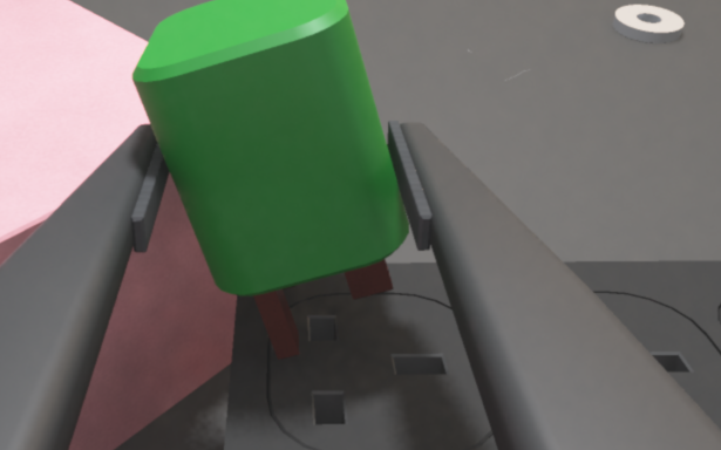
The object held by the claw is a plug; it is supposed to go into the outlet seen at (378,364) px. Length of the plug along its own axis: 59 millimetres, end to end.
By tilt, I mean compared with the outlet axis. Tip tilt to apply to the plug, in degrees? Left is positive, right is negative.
+17°
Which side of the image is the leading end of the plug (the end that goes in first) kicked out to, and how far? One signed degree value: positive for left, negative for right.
-17°
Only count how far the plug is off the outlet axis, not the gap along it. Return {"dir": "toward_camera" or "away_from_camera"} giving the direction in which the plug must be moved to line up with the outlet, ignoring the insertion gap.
{"dir": "toward_camera"}
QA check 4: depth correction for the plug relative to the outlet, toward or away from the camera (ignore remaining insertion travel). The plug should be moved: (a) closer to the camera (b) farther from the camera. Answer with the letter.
a
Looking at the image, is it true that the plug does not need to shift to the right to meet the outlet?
No
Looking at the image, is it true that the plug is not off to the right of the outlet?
Yes
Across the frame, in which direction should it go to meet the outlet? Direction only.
right
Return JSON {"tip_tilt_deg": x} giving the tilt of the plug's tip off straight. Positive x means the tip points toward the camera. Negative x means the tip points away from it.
{"tip_tilt_deg": -2}
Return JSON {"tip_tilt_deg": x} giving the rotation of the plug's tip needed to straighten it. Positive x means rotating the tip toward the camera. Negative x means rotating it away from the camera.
{"tip_tilt_deg": 2}
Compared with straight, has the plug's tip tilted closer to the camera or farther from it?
Farther from the camera.
